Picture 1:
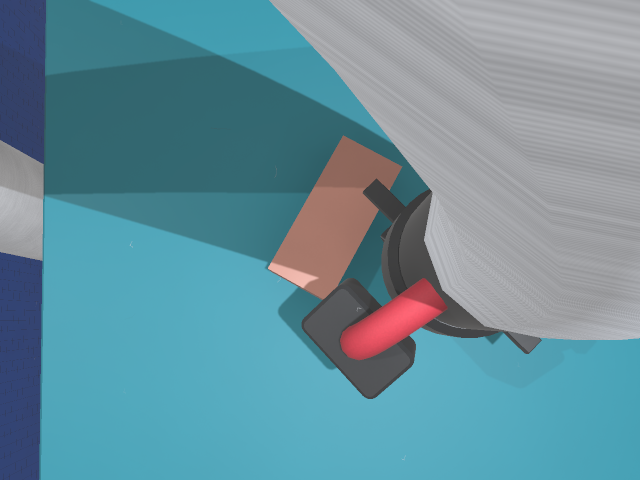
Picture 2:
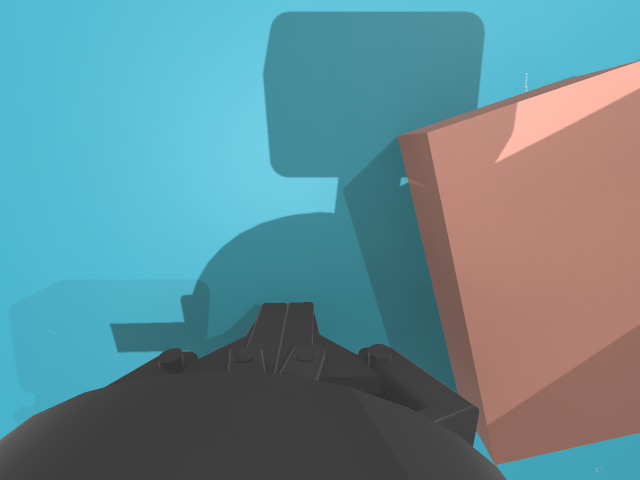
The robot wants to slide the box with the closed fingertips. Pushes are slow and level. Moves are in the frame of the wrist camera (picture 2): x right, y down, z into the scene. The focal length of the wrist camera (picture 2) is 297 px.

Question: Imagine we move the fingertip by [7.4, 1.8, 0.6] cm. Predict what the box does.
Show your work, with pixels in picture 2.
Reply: The push goes from [290, 341] to [527, 392].
In picture 2, it goes mostly right.
The center of mass is at [523, 285]. Projected to the push's height, it's at [511, 276].
The push's line passes below the center of mass.
Pushing right, below the center of mass, turns it counterclockwise.
Answer: It slides, and turns counterclockwise by about 40° (seen from above).

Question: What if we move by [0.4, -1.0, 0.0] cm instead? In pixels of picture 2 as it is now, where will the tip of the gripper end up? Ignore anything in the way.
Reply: [303, 305]

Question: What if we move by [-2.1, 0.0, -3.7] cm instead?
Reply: [146, 414]
